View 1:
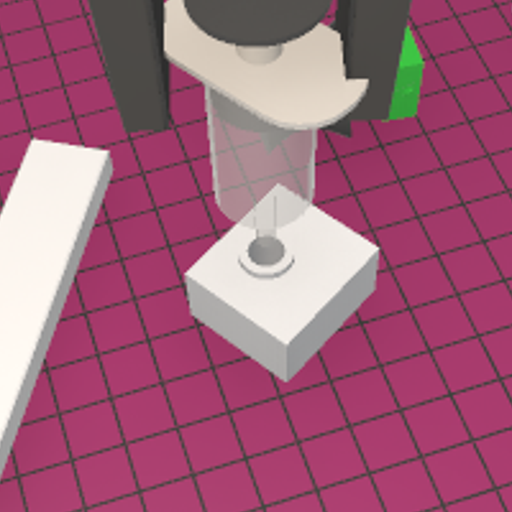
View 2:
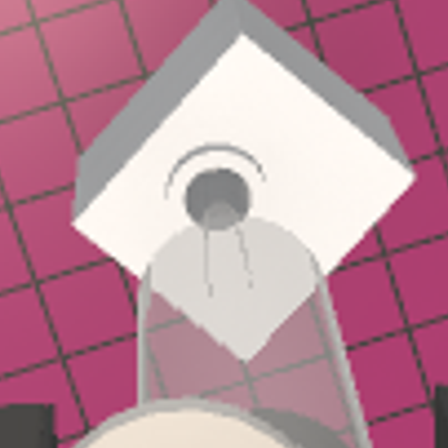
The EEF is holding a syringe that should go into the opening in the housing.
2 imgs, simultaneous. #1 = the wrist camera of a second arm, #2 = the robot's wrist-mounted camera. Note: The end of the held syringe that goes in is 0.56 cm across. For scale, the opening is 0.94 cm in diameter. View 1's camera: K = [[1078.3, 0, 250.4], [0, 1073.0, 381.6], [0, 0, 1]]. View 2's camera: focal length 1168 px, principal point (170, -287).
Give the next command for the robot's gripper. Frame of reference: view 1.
It's lined up and straight, so slide it straight in.
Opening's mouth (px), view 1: (266, 250)
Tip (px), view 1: (265, 239)
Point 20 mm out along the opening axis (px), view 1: (264, 201)
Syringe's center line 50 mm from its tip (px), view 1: (261, 96)
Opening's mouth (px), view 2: (217, 198)
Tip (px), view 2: (220, 216)
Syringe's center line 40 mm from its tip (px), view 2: (249, 428)
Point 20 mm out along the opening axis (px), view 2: (229, 284)
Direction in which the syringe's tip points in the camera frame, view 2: [-0.03, -0.11, 0.99]
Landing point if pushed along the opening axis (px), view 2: (217, 198)
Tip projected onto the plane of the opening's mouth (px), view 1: (266, 250)
